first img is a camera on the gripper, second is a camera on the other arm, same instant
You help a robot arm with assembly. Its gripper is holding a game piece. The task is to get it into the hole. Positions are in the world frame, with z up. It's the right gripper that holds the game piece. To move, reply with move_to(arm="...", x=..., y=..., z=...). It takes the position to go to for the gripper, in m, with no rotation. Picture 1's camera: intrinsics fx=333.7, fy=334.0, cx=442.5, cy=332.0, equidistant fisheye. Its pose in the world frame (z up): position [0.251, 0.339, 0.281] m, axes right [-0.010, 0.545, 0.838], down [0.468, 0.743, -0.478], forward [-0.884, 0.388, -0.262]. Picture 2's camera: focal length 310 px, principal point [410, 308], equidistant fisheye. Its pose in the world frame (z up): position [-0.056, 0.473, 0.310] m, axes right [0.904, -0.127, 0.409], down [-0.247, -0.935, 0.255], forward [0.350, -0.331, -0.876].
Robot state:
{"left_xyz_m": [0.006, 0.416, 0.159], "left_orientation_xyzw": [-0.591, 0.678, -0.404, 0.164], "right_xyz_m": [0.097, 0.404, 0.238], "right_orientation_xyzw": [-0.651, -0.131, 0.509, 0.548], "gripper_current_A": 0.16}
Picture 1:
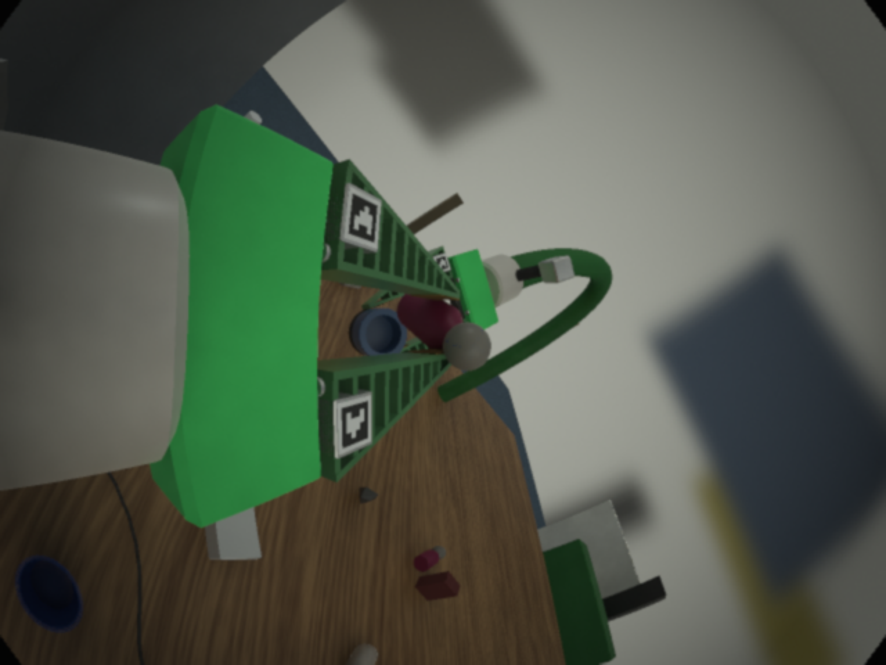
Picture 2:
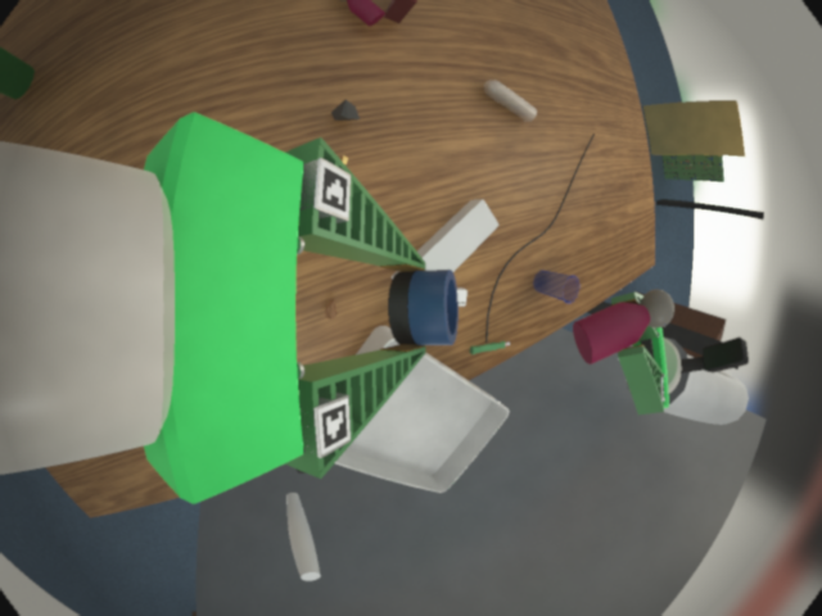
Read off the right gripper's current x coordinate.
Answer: 0.097

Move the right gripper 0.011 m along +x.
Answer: move_to(arm="right", x=0.108, y=0.404, z=0.238)
